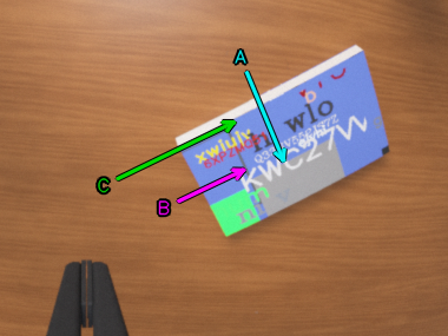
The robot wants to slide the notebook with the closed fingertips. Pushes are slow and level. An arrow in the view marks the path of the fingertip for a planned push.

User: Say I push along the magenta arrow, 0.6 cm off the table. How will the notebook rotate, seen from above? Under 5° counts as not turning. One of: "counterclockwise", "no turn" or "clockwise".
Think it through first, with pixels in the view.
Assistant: The push goes from [178, 201] to [243, 170].
In the view, it goes mostly right.
The center of mass is at [291, 145].
The push's line passes through the center of mass.
Pushing right, through the center of mass, slides it with almost no turn.
Answer: no turn
